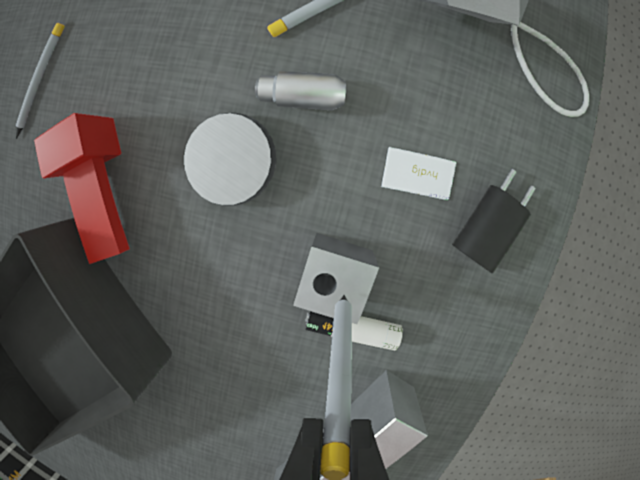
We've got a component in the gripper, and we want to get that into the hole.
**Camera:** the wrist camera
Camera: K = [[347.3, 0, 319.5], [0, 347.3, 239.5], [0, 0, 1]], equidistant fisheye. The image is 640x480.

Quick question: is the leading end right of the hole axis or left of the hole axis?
right
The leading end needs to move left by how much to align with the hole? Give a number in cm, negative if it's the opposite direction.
1.12
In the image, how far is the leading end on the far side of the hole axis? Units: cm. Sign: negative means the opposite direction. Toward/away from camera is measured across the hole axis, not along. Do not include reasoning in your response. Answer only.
0.39
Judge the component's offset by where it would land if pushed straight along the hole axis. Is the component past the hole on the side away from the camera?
Yes
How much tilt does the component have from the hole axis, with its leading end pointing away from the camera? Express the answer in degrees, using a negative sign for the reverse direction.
-9
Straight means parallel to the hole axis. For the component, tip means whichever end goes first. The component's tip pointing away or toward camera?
toward
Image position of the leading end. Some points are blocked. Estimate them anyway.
[344, 295]
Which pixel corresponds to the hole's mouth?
[324, 284]
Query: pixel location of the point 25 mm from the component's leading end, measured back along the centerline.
[342, 321]
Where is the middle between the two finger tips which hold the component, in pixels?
[336, 425]
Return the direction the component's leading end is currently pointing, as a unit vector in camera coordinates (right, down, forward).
[0.08, -0.37, 0.93]
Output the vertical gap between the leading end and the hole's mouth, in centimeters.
0.54
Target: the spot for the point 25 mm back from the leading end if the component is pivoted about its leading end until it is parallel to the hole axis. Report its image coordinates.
[344, 314]
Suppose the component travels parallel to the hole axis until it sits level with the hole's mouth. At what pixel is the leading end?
[343, 291]
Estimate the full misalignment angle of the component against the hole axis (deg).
9
